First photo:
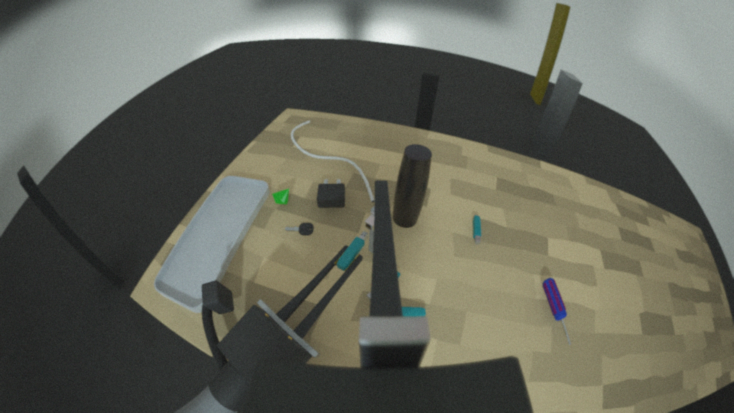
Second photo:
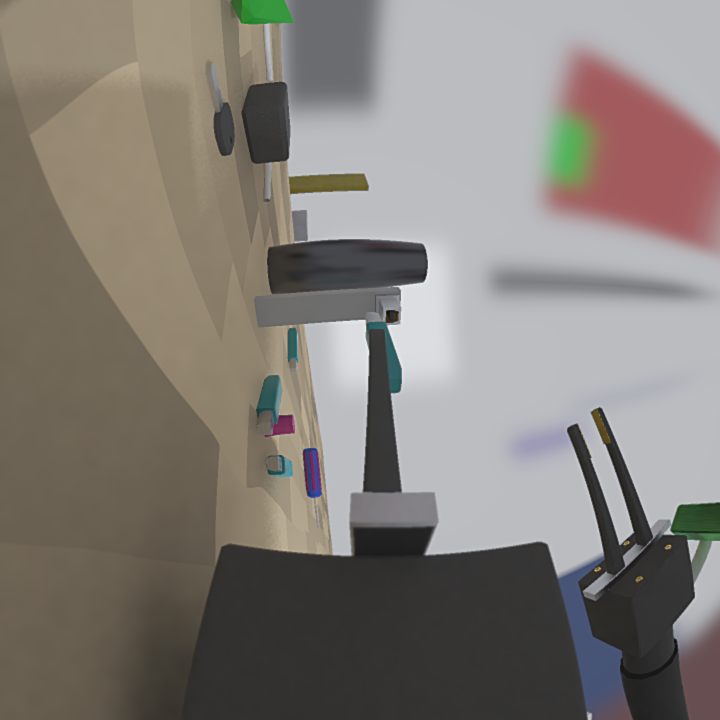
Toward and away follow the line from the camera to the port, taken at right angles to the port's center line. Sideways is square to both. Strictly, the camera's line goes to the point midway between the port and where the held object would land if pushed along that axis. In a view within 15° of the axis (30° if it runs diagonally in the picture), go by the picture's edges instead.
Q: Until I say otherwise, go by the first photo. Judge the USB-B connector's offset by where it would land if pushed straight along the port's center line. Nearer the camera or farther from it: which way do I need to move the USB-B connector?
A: Nearer the camera.
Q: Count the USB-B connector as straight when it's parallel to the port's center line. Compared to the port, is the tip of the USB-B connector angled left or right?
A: Left.
